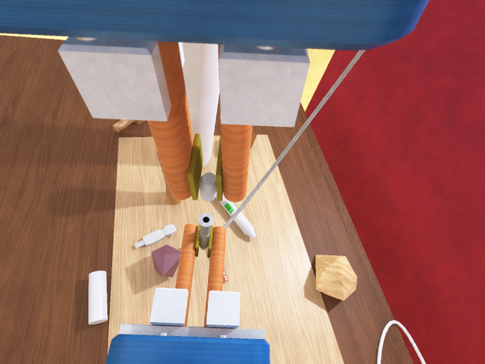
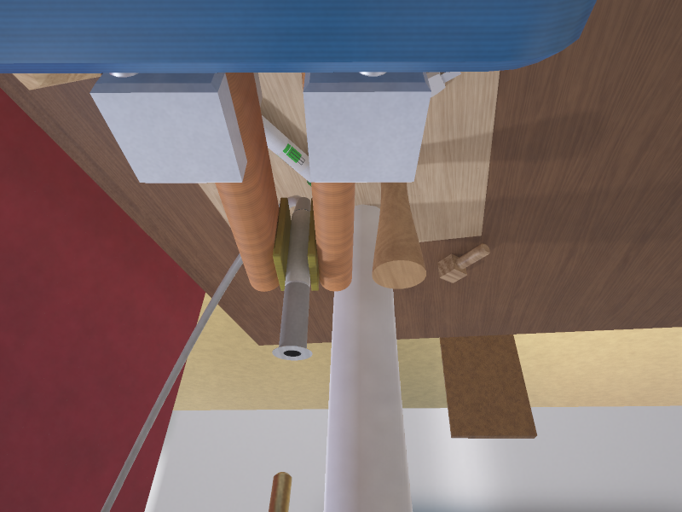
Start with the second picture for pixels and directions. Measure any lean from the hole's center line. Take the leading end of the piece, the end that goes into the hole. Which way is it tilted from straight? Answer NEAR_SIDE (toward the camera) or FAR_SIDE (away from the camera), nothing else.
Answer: FAR_SIDE
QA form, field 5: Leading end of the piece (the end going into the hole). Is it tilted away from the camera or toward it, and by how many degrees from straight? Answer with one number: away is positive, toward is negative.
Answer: 21°
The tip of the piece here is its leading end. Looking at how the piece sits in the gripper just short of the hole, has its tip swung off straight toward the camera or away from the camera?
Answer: Its tip has swung 21° away from the camera.
